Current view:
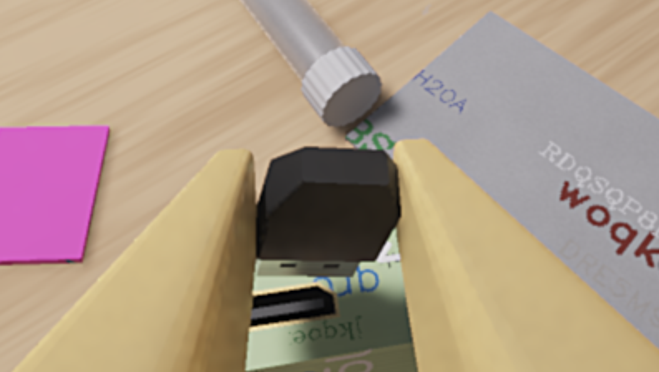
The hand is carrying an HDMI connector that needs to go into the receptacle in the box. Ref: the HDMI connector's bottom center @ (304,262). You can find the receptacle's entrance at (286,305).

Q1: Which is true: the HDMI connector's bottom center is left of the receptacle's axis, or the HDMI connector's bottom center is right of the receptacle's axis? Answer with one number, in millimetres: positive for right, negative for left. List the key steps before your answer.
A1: Bottom at (304,262), receptacle at (286,305)
Gap along the axis ≈ 8.6 mm
Pushed straight in, it lands at (305,291)
Its miss has a component of 20.3 px right
Scale that way ≈ 6.72 px/mm
Offset = 20.3 / 6.72 = 3.0 mm
Final answer: 3.0

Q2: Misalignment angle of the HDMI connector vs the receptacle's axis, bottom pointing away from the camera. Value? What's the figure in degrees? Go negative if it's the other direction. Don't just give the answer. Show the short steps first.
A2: Bottom at (304,262)
20 mm back along its center line: (330,200)
If it were straight, that would be at (301,183)
The difference has a component of 17.4 px closer to the camera
At about 6.72 px/mm, that's 17.4 / 6.72 = 2.6 mm
Its upper end leans asin(2.6 / 20) = 7° that way, so its bottom points farther from the camera
Final answer: 7

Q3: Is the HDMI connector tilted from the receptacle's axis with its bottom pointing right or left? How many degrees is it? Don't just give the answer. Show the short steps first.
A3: Bottom at (304,262)
20 mm back along its center line: (330,200)
If it were straight, that would be at (301,183)
The difference has a component of 27.9 px right
At about 7.69 px/mm, that's 27.9 / 7.69 = 3.6 mm
Its upper end leans asin(3.6 / 20) = 10° that way, so its bottom points left
Final answer: 10 degrees left

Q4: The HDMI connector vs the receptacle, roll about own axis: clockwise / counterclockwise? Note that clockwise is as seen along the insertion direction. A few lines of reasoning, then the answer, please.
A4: Across its bottom, its midline runs from (256,261) to (351,262)
Matched to the receptacle, that would run from (256,265) to (351,258)
So it's rolled about 5° clockwise
Final answer: clockwise

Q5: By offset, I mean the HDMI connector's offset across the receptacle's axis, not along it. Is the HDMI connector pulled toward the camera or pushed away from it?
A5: pushed

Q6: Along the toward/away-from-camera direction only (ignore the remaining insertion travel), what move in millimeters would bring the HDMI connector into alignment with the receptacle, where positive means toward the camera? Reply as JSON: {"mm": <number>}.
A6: {"mm": 2.0}
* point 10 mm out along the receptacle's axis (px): (283,271)
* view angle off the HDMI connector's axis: 24 degrees
